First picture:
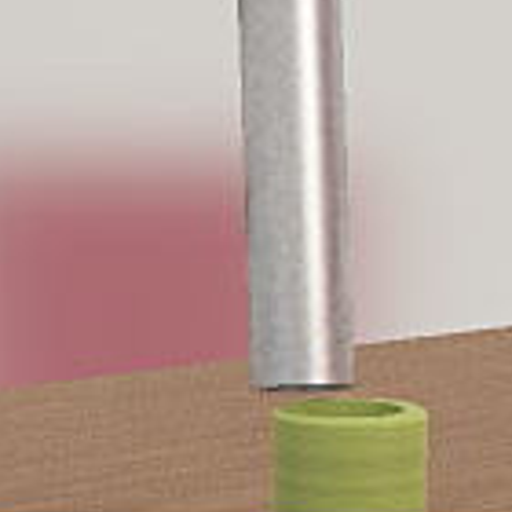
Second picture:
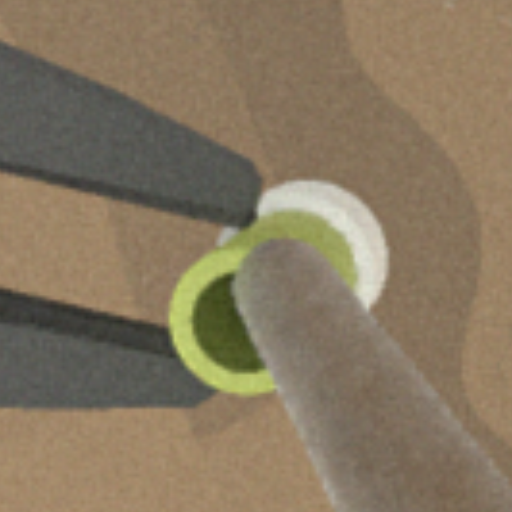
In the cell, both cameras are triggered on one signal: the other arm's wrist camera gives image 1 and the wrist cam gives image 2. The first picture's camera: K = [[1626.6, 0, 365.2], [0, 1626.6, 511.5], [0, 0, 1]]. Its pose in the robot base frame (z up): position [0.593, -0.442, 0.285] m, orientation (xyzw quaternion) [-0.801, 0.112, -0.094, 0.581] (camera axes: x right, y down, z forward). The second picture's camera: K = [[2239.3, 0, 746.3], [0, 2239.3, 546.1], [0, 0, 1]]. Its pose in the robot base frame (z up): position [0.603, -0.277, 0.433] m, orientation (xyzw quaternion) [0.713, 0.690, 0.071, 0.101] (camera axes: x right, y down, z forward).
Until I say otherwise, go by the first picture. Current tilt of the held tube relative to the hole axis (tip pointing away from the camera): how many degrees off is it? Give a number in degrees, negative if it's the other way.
-13
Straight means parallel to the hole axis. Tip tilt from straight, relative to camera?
13° toward the camera.
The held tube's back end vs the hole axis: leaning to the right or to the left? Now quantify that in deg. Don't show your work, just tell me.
left, 2°
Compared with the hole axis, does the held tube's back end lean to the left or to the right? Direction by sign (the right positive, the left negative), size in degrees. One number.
-2
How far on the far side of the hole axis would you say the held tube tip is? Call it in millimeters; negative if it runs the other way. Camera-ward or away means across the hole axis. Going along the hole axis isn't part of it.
2.9
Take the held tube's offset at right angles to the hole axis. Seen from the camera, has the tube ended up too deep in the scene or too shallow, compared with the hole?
Too deep
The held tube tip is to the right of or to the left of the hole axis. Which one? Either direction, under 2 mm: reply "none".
left
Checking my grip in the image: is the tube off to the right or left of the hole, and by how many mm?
Left, 3.7 mm
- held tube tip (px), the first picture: (303, 388)
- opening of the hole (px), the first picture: (350, 408)
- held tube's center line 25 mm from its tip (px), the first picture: (292, 71)
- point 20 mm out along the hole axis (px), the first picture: (353, 142)
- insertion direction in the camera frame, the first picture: [-0.01, 0.98, 0.22]
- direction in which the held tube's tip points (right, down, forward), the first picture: [0.04, 1.00, -0.01]
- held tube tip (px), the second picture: (285, 288)
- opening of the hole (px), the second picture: (243, 322)
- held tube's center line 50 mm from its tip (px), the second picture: (366, 415)
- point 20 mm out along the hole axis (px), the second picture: (198, 367)
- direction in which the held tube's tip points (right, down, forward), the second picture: [-0.29, -0.26, 0.92]
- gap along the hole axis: 1.1 mm
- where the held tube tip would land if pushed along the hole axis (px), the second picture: (287, 286)
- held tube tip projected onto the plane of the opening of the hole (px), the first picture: (303, 402)
